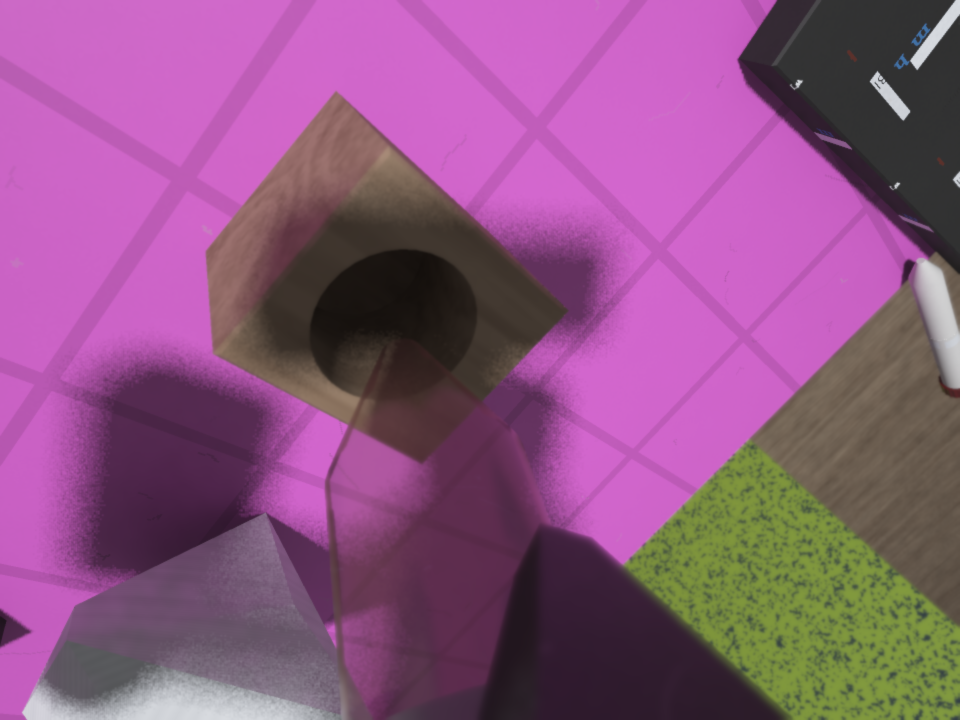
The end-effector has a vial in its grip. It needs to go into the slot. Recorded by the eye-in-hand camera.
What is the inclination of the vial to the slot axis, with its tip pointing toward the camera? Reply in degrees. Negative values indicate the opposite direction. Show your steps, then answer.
If it were straight, the vial would be seen about 35° from end-on
It's seen about 44° from end-on
Its back end leans 44 - 35 = 9° away from the camera, so its tip points toward the camera
Answer: 9
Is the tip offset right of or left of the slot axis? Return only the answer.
Left
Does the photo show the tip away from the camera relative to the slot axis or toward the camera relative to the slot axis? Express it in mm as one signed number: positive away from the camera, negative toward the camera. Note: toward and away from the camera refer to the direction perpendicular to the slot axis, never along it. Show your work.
Tip at [401, 354], slot at [397, 329]
Gap along the axis ≈ 3.2 mm
Pushed straight in, it lands at [396, 344]
Its miss has a component of 12.8 px away from the camera
Scale that way ≈ 5.24 px/mm
Offset = 12.8 / 5.24 = 2.4 mm
Answer: 2.4
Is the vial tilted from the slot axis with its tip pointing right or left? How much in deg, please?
Right, 11 deg
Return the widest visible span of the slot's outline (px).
172 px
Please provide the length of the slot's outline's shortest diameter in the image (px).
145 px
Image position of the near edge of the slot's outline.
[360, 259]
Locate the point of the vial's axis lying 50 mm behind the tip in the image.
[471, 682]
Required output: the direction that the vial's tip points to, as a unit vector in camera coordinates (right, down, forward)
[-0.23, -0.69, 0.69]
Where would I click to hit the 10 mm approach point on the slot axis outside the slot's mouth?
[414, 362]
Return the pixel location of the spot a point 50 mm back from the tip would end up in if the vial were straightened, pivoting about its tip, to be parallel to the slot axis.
[537, 618]
